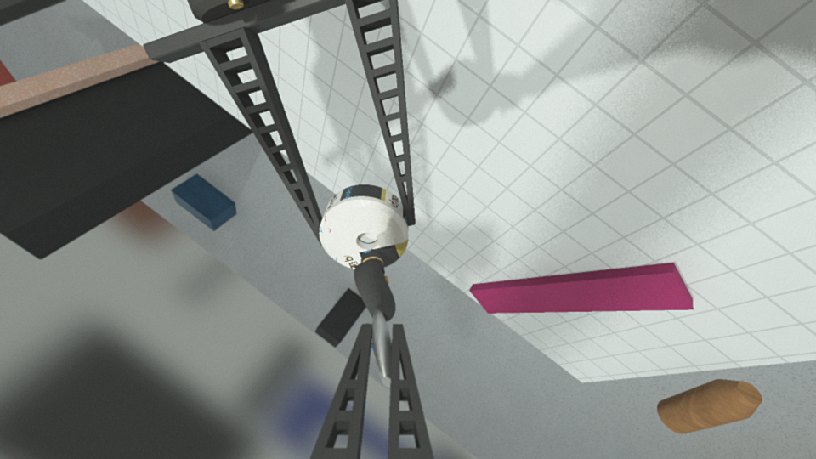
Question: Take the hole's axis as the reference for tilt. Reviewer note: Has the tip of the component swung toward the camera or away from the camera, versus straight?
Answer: The tip has swung 2.1° away from the camera.
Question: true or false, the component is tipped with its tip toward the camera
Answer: false
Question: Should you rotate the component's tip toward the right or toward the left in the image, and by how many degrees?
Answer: Toward the right, 9.1°
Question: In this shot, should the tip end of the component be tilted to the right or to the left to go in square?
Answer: It should be tilted to the right.
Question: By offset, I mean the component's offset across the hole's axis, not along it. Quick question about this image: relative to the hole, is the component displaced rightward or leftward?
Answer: It's displaced rightward.
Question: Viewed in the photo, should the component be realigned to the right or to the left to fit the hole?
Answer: Left
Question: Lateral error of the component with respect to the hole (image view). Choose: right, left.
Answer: Right
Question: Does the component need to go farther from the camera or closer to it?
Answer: Closer to the camera, by 2.3 mm.
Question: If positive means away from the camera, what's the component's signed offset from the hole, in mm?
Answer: +2.3 mm
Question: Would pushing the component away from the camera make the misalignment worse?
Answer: Yes
